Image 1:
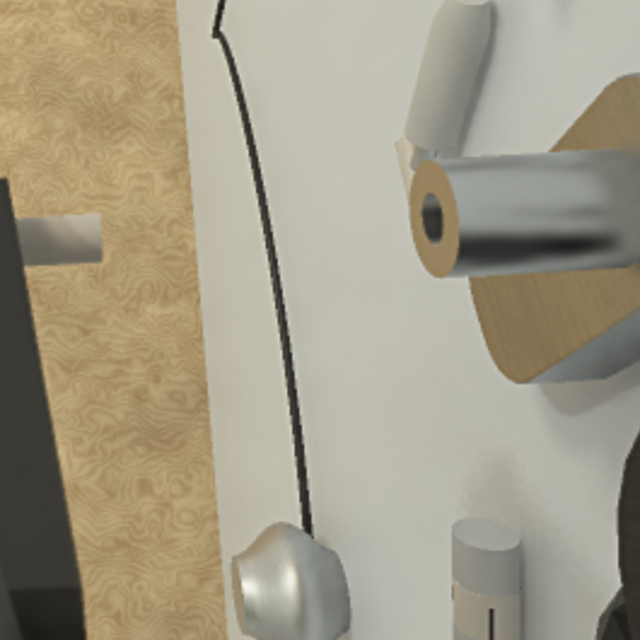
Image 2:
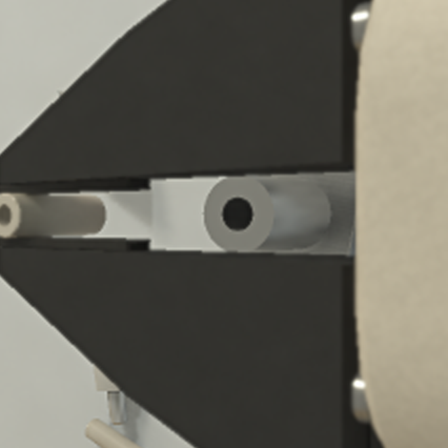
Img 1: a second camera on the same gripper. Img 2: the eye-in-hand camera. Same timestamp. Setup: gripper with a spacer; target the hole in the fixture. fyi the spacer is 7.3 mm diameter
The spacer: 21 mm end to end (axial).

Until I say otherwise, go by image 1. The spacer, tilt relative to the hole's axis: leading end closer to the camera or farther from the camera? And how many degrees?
0 deg
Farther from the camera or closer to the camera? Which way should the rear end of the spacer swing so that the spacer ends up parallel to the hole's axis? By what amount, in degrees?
0 deg
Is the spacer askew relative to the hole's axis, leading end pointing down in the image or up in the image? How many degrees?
0 deg
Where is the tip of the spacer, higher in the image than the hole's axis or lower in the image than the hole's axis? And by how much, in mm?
0.0 mm
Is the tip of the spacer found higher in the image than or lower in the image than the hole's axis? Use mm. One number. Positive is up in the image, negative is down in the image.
0.0
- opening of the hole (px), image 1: (432, 218)
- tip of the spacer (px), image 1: (101, 237)
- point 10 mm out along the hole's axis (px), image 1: (364, 222)
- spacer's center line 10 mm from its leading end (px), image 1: (34, 241)
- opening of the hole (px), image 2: (237, 214)
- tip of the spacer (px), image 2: (90, 214)
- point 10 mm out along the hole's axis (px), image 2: (212, 214)
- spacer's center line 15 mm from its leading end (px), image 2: (32, 215)
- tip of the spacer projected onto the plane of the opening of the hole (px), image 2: (237, 214)
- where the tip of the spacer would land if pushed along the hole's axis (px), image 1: (432, 218)
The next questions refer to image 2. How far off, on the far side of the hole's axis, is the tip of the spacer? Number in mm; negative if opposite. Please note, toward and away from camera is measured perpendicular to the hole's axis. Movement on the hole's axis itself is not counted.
0.0
